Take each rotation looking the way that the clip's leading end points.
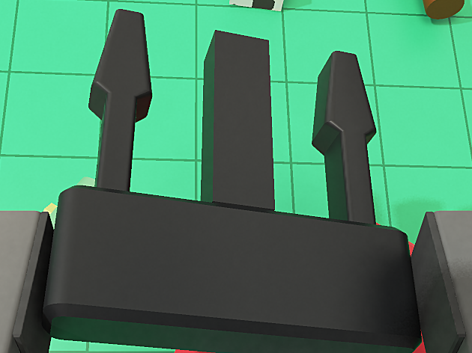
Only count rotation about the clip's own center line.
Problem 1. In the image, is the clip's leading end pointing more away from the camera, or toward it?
away
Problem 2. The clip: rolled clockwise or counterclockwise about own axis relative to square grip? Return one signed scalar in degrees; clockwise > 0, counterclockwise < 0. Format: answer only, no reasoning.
15
